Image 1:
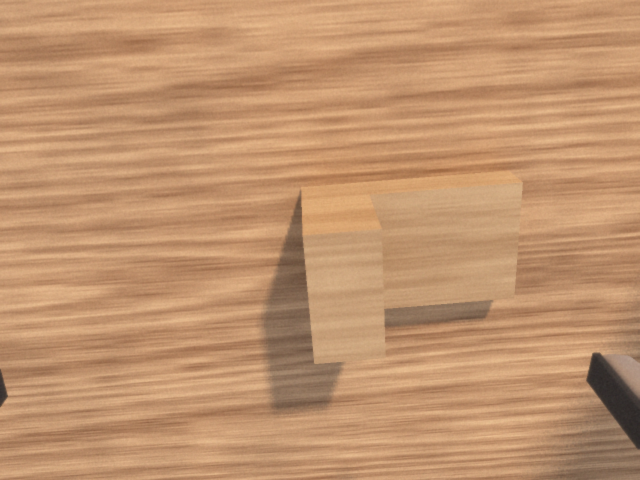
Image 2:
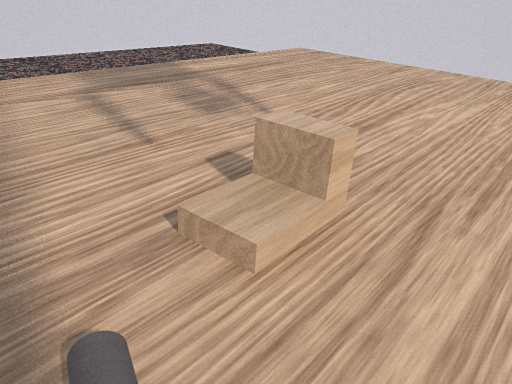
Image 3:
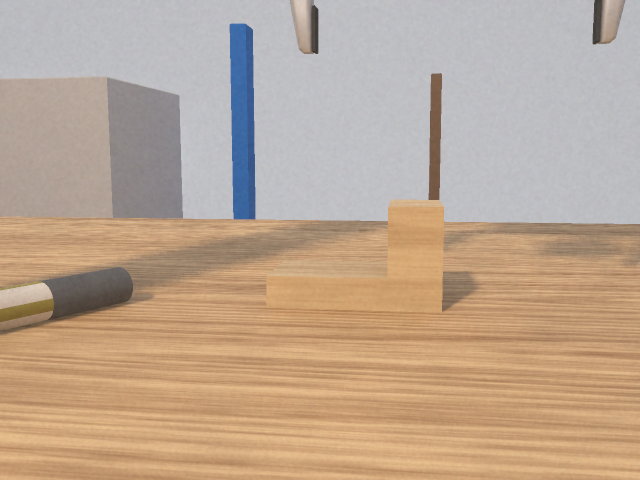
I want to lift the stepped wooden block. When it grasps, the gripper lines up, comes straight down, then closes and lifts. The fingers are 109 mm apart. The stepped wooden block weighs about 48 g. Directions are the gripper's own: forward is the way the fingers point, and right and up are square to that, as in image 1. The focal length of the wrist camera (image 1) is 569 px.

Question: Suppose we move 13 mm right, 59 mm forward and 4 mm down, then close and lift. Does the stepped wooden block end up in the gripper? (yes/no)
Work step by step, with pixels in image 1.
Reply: Open fingertips: (153, 261) and (533, 254)
Their height above the table: 49 mm
Way in: clear.
Between the pads: nothing. They close 5 mm short of it.
Answer: no
